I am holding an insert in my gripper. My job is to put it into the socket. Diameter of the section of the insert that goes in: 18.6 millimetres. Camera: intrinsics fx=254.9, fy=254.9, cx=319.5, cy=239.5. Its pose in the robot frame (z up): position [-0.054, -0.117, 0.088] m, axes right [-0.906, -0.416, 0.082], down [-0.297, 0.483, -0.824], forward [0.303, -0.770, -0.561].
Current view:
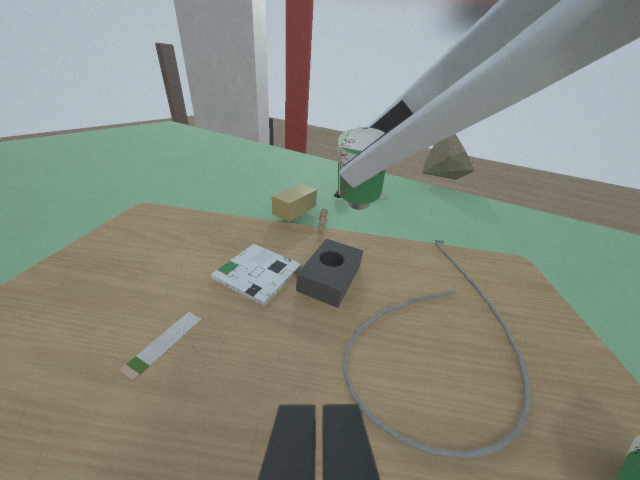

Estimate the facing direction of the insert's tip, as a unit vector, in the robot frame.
[0.00, -0.32, -0.95]

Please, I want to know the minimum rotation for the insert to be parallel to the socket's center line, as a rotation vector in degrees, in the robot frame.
[19, 0, 0]

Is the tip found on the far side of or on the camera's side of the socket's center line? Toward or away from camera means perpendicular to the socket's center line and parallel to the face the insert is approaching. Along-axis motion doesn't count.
far side

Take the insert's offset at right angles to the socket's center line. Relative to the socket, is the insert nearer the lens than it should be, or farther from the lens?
Farther

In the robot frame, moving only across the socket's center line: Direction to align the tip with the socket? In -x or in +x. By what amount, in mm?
+x, 12 mm

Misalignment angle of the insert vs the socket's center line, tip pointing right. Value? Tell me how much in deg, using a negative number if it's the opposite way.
5

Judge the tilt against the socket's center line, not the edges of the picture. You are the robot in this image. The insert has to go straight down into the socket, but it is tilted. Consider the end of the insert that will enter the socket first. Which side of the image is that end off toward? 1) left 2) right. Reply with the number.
2

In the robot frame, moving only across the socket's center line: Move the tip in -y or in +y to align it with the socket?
+y

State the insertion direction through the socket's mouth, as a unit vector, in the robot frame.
[0.00, 0.00, -1.00]

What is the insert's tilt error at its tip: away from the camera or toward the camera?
The tip is off by 18° away from the camera.
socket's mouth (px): (331, 258)
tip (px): (358, 201)
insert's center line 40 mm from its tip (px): (362, 154)
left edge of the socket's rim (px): (320, 256)
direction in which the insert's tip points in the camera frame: [0.06, 0.63, 0.78]
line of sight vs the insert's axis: 47°
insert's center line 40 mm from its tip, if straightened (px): (368, 147)
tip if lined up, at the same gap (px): (339, 201)
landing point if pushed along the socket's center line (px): (348, 257)
